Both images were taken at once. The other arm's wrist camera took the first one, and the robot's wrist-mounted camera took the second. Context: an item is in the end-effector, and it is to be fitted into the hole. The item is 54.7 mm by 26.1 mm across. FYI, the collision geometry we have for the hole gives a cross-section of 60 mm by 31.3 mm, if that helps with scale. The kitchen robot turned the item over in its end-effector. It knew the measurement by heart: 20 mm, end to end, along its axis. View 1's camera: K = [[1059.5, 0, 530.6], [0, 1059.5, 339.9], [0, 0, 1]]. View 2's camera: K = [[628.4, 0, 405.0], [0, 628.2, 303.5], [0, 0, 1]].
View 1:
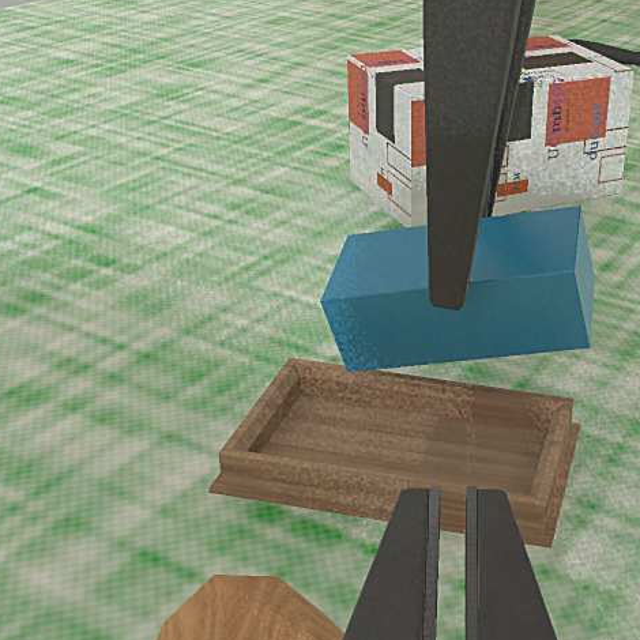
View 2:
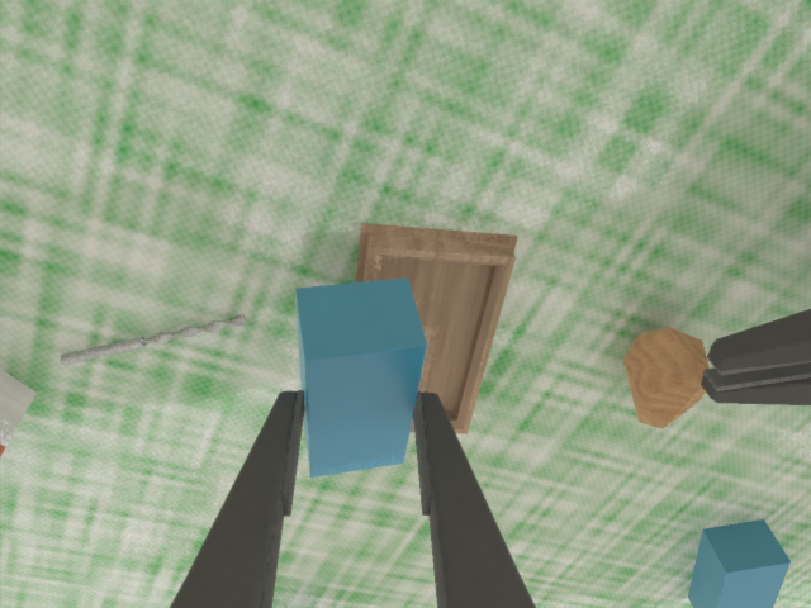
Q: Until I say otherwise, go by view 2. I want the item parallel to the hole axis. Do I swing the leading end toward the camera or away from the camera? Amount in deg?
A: 15° away

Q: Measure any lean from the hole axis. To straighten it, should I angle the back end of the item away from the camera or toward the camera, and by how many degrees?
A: Toward the camera, 15 degrees

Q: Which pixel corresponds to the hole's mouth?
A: (424, 351)

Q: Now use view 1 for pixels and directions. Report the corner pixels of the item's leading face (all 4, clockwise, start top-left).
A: (371, 305), (595, 279), (590, 349), (347, 373)

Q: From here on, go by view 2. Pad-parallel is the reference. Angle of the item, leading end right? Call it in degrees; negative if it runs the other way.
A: -10

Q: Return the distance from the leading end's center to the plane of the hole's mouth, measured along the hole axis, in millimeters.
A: 13.6

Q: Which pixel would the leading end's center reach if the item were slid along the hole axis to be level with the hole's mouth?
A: (348, 321)

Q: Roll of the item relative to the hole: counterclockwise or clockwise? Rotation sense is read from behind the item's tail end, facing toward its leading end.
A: Counterclockwise

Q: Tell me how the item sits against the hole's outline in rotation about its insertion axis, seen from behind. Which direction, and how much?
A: Counterclockwise, 4 degrees

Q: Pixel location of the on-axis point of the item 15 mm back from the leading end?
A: (358, 401)

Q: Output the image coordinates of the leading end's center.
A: (349, 352)

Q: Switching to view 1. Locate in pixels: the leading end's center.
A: (474, 325)

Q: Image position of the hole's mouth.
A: (405, 424)

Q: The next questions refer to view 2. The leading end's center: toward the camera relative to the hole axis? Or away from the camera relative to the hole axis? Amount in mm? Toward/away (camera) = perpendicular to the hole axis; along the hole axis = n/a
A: 13.8 mm toward

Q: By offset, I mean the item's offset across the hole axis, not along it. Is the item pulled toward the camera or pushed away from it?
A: pulled

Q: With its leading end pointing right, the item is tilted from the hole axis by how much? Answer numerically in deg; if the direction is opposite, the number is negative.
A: -6

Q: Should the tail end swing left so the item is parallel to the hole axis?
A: Yes

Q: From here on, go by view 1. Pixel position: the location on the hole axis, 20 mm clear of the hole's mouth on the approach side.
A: (405, 344)

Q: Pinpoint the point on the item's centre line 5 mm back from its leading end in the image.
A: (469, 307)

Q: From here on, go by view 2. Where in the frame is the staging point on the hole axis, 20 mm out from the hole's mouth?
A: (432, 399)

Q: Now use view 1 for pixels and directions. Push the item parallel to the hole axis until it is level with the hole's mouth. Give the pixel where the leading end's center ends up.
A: (472, 376)

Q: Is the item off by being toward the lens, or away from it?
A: Away from the lens, 20.0 mm.
